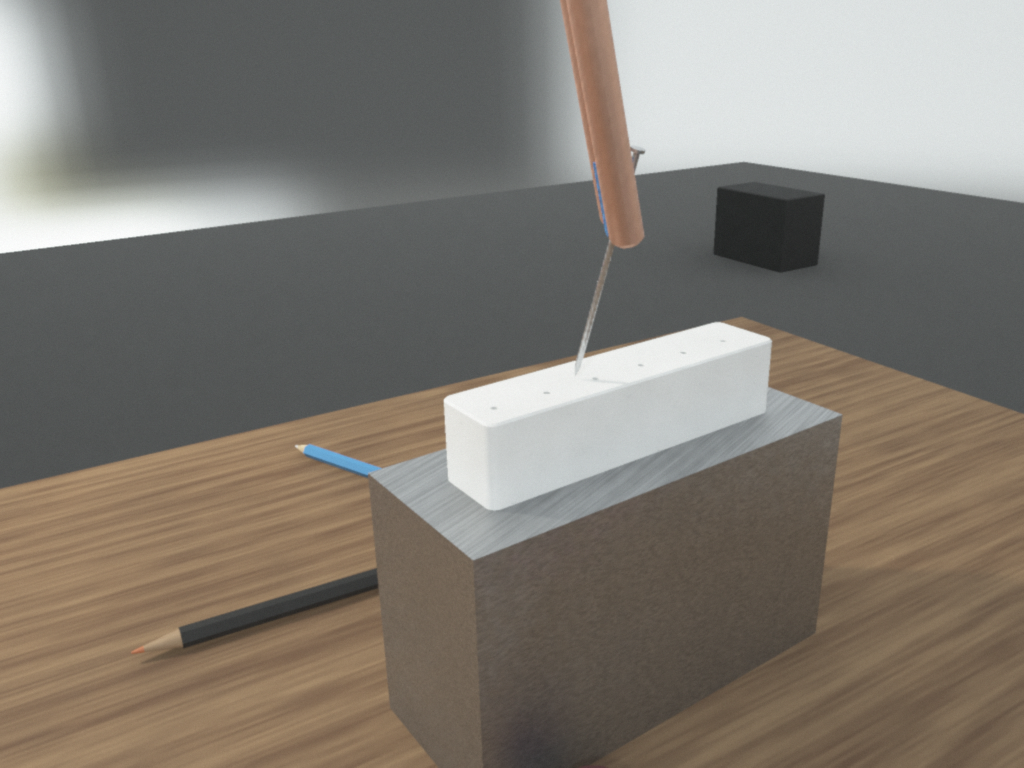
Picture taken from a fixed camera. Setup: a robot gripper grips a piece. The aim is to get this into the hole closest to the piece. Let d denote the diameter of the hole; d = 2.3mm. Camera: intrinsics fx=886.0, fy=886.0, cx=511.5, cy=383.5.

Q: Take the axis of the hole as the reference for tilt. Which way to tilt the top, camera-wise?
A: Away from the camera.
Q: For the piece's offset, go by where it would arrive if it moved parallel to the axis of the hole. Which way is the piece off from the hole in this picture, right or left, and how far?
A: Left, 6.5 mm
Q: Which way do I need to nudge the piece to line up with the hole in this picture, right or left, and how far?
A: Right, 6.5 mm
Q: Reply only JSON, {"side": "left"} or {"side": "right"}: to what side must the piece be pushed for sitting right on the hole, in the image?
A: {"side": "right"}
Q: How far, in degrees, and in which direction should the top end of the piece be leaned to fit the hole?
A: 13.7° to the left
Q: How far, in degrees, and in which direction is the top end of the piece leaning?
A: 13.7° to the right
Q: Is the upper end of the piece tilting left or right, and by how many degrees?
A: Right, 13.7 degrees
